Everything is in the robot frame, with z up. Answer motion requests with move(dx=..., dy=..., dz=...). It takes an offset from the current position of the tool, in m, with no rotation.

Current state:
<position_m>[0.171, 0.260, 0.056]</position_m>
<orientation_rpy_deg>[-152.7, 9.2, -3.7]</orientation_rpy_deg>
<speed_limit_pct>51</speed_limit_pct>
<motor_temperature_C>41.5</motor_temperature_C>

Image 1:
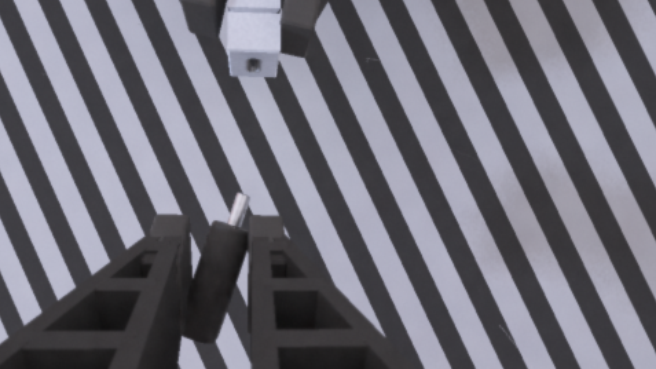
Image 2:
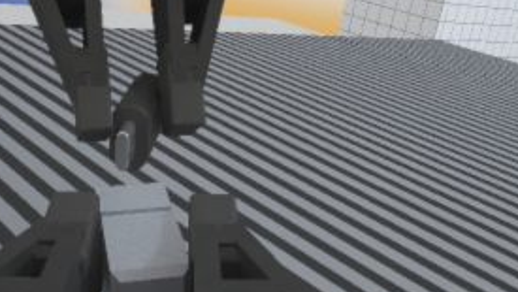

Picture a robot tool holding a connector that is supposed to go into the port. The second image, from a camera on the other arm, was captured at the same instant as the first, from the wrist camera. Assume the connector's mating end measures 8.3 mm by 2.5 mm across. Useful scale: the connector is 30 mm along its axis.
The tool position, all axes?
[0.171, 0.260, 0.056]
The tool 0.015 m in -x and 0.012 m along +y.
move(dx=-0.015, dy=0.012, dz=0.000)
